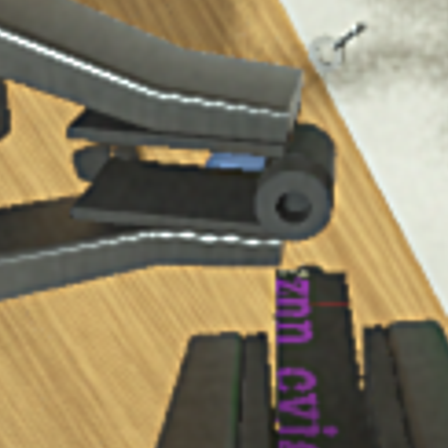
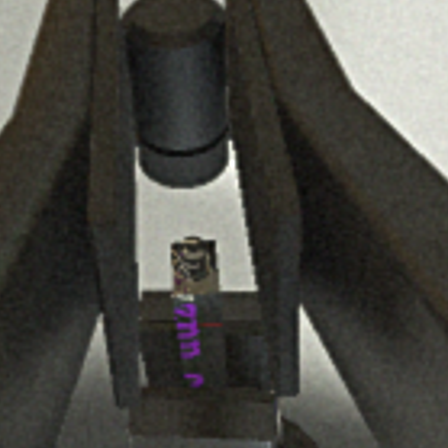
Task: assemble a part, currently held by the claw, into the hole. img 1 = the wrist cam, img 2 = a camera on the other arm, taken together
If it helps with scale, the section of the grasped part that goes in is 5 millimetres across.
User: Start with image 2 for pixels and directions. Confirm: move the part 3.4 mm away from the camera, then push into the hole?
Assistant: No. That move goes the wrong way. Tilt the part's rear end 5° toward the camera, pivoting on its tip. Move the part 3.4 mm toward the camera. Then slide it straight in.
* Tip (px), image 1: [308, 276]
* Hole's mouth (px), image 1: [293, 207]
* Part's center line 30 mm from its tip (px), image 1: [318, 406]
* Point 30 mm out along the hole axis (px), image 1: [278, 304]
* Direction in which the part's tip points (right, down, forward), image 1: [-0.02, -0.45, 0.89]
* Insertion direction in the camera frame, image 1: [0.07, -0.46, 0.89]
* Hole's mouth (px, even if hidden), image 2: [184, 156]
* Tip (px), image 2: [192, 247]
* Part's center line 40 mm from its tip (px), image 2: [207, 382]
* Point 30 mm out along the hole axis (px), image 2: [195, 300]
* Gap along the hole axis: 22.3 mm
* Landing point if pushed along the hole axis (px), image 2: [184, 137]
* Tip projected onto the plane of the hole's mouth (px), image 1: [315, 208]

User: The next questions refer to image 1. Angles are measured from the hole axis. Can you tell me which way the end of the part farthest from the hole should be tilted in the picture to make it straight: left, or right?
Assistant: Left
